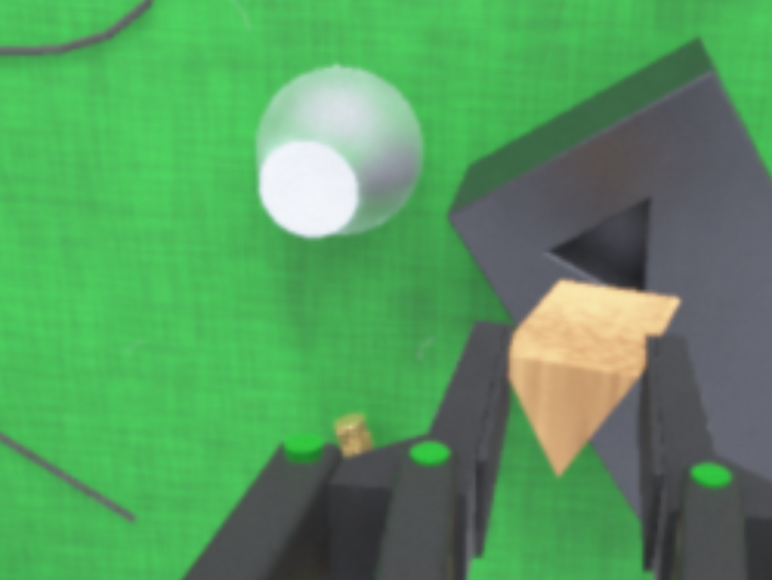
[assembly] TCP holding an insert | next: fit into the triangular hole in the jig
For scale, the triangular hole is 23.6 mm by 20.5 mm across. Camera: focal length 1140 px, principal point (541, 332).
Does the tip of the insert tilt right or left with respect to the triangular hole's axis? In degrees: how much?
12° right
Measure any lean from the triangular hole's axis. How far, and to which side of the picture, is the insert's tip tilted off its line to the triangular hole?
12° to the right
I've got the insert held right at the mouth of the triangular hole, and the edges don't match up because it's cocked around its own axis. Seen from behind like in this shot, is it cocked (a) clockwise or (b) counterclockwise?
a
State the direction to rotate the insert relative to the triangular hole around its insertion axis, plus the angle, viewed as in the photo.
counterclockwise, 33°
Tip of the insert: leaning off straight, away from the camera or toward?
Away
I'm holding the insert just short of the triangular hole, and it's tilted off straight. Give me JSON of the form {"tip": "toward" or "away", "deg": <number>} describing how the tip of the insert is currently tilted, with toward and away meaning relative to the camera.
{"tip": "away", "deg": 4}
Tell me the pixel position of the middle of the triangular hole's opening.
(613, 254)
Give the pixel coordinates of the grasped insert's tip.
(616, 322)
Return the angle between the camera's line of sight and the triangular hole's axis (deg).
20
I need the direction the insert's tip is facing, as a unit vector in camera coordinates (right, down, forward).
[0.28, -0.34, 0.90]
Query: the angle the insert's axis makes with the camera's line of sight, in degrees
23
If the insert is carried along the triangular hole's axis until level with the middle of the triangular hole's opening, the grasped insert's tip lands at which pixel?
(616, 258)
